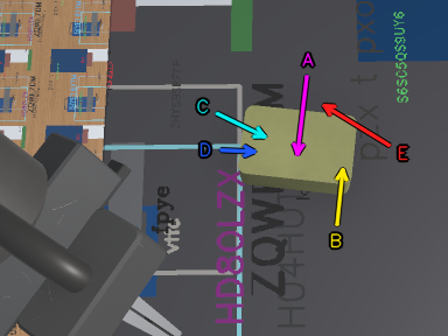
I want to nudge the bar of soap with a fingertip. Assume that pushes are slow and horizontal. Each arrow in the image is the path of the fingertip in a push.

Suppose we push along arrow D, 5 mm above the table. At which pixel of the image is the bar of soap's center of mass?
(297, 150)

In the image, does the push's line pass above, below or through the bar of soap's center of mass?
Through it

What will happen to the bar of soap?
It slides along with almost no turn.
